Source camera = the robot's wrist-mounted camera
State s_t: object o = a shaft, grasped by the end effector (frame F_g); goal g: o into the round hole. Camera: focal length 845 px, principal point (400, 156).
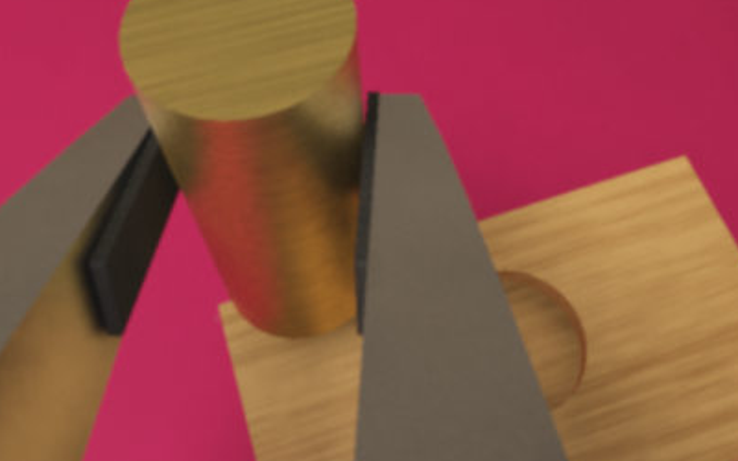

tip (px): (300, 267)
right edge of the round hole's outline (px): (586, 343)
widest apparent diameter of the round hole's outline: 158 px
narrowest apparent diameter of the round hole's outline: 148 px
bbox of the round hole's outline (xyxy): [432, 270, 586, 422]
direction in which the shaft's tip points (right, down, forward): [0.01, 0.53, 0.85]
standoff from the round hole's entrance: 0.0161 m
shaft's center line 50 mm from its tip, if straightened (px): (261, 138)
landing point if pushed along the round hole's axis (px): (309, 295)

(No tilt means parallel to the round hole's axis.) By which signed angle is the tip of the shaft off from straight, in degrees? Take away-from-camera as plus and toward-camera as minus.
-4°

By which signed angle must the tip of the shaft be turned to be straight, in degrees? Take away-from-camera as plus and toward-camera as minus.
+4°

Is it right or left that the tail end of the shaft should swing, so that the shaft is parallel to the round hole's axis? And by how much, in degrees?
0°

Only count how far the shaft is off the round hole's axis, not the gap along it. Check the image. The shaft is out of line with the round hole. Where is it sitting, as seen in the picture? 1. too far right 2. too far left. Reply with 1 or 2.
2

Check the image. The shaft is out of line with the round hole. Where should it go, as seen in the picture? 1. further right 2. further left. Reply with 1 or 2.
1

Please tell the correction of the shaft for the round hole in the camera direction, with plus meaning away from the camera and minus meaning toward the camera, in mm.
-9.9 mm
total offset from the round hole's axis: 0.0425 m
